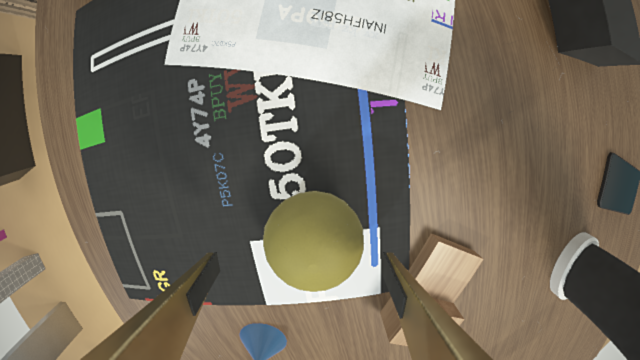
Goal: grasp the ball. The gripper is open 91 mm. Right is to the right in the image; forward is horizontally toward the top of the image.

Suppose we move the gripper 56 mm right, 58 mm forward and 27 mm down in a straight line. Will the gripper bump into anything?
No.
